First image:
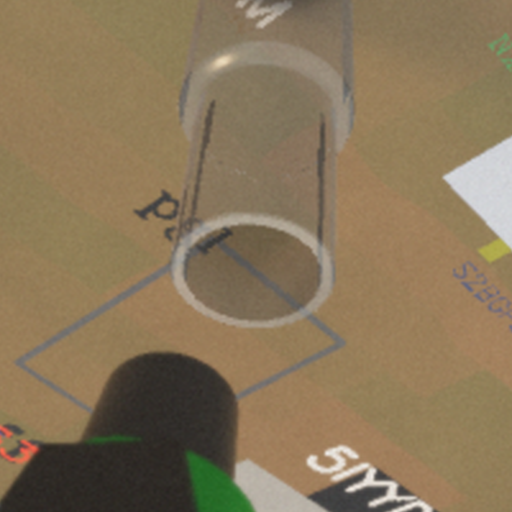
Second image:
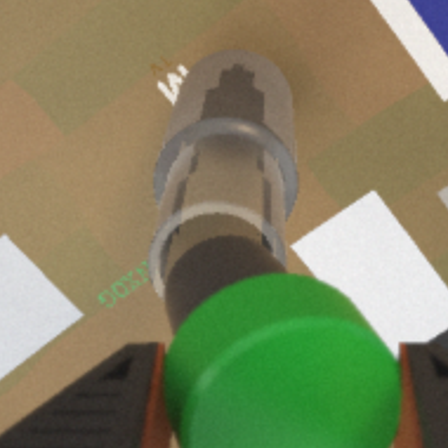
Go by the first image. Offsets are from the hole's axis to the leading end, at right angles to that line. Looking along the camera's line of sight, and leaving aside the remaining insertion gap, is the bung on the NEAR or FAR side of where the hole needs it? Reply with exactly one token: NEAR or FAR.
NEAR
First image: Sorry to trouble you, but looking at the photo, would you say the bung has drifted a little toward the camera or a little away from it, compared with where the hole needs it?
toward
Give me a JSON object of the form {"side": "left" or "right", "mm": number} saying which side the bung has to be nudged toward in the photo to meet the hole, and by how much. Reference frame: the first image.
{"side": "right", "mm": 10.3}
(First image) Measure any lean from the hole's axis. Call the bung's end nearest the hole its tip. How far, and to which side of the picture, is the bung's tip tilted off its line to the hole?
3° to the right
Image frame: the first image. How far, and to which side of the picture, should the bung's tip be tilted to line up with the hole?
3° to the left
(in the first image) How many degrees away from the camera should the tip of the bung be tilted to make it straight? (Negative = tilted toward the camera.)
-16°
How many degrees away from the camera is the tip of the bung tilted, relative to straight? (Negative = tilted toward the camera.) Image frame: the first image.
16°
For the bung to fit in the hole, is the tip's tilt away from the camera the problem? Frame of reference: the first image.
Yes
